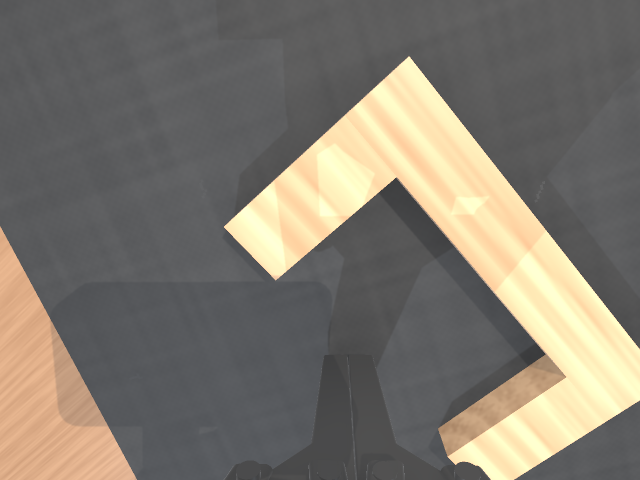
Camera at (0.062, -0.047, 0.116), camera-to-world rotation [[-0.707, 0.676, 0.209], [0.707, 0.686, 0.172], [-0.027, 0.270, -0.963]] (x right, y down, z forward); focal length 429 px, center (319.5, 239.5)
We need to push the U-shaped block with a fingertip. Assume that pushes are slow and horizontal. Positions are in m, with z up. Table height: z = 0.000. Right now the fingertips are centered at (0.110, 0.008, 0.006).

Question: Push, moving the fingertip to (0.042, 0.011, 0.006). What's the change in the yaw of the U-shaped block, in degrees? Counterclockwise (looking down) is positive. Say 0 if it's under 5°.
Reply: 0
